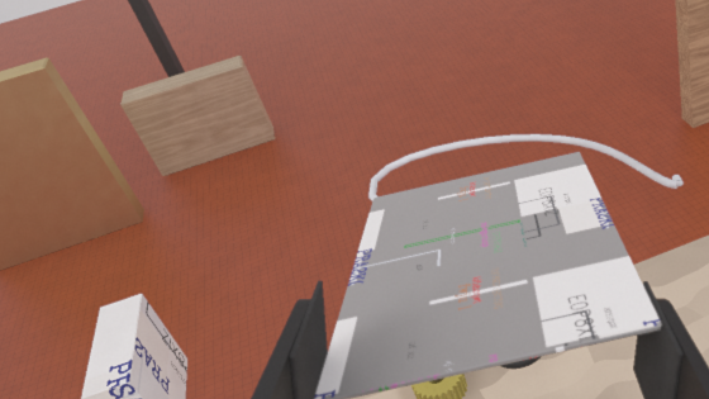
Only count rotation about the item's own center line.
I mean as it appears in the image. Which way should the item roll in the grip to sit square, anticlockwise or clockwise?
Clockwise
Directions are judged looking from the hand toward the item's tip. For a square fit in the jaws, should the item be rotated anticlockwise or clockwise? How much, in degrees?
Clockwise, 14°
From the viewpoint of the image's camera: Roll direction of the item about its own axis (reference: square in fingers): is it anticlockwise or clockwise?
Anticlockwise
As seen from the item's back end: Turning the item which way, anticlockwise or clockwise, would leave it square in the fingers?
Clockwise
